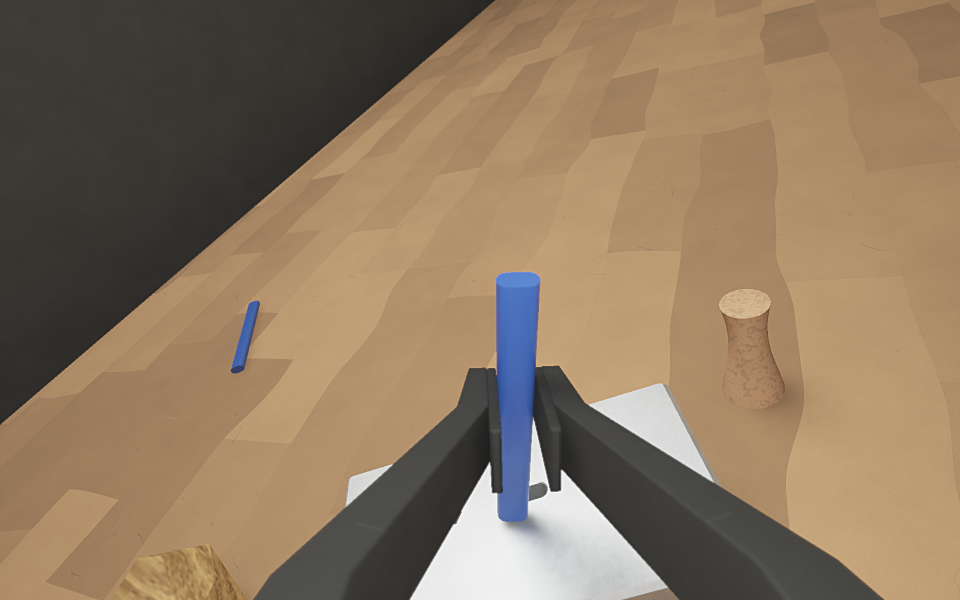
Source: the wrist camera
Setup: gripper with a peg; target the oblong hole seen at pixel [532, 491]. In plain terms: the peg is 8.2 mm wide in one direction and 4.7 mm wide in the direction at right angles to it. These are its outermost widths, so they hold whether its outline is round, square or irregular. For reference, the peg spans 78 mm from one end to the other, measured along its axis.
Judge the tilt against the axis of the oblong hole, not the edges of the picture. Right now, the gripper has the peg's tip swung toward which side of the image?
Left
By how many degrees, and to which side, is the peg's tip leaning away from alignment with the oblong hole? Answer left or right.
15 degrees, left
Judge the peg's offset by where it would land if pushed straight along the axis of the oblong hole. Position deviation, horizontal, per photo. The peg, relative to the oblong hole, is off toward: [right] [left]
Left
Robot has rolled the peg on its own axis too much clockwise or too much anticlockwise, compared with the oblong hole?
clockwise
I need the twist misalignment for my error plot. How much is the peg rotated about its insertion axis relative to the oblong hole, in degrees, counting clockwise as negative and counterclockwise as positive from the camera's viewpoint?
-5°
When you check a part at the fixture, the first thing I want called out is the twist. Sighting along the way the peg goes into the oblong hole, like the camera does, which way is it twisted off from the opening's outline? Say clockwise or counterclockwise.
clockwise
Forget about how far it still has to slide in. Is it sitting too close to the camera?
Yes
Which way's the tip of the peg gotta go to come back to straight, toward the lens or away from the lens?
Toward
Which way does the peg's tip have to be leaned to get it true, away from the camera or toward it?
Toward
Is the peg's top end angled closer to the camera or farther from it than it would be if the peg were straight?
It's angled closer to the camera.
